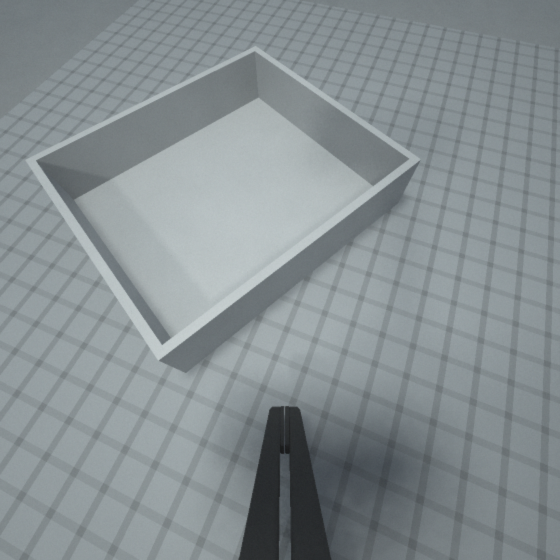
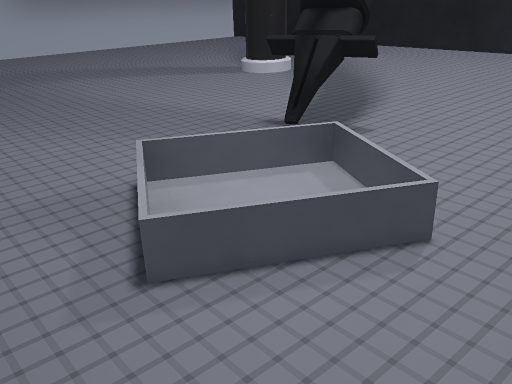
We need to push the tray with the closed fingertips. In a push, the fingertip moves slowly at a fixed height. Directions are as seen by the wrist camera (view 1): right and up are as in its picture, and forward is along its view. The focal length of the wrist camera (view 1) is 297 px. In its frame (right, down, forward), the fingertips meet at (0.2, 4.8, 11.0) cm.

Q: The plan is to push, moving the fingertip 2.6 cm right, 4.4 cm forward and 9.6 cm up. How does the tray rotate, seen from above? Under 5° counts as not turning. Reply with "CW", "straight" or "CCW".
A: CCW

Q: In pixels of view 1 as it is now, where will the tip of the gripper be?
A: (333, 187)

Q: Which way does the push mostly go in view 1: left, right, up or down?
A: up

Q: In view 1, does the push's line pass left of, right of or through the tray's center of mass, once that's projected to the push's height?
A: Right of it
